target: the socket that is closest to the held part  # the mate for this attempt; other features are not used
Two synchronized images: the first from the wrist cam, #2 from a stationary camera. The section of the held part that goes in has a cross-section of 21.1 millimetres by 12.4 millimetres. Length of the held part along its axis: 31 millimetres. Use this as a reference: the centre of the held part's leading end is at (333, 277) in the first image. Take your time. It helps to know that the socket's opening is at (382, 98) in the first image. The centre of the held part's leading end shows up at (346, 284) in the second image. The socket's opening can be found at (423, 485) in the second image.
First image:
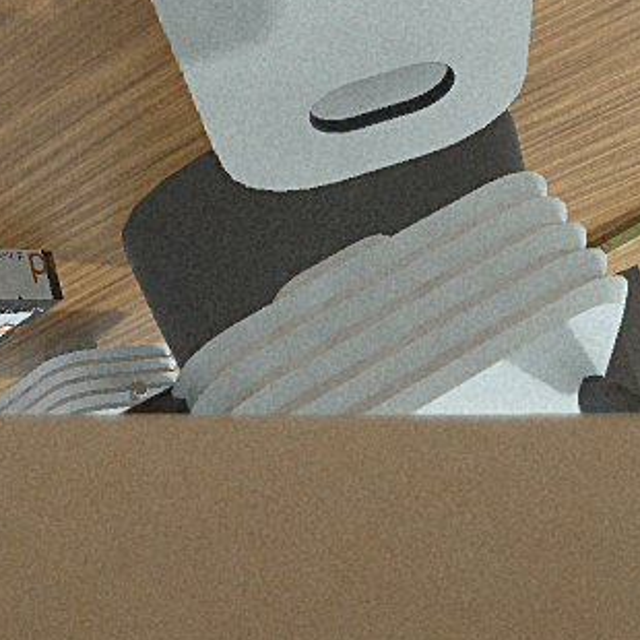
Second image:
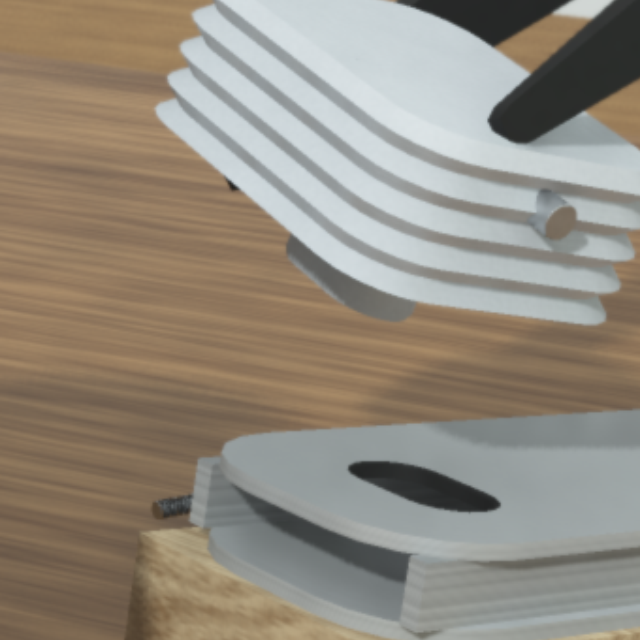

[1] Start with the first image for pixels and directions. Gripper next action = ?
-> Tilt the held part's rear end 15° left and 5° away from the camera, pivoting on its leading end. Twist it 3° counterclockwise, as seen from its rear end. Move the held part 15.1 mm right and 3.7 mm towards the camera. Then guide it straight in.

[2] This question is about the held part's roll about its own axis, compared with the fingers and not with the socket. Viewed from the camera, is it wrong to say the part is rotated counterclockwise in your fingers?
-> No
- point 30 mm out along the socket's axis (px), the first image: (449, 278)
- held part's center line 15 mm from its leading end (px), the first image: (389, 359)
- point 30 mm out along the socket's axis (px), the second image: (459, 255)
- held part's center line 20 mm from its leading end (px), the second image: (405, 144)
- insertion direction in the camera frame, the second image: [-0.14, 0.97, 0.18]
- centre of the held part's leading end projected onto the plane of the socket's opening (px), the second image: (320, 455)
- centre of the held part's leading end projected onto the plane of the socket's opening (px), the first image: (289, 143)
